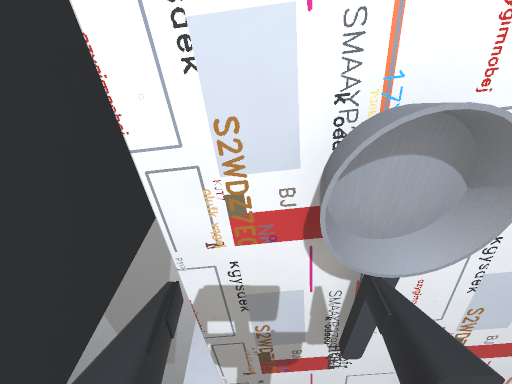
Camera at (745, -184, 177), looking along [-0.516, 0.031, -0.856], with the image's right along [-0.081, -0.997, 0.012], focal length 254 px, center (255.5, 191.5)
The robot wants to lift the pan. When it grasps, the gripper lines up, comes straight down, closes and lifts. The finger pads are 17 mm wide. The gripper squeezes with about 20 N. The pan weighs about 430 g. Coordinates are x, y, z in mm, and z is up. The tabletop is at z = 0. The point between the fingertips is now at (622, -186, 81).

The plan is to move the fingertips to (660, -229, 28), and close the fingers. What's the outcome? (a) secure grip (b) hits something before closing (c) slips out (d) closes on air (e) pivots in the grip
e

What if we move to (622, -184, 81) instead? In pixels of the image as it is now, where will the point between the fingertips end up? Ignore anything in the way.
(271, 288)

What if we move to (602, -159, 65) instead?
(233, 290)

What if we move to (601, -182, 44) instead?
(266, 264)

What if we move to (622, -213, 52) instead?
(311, 249)
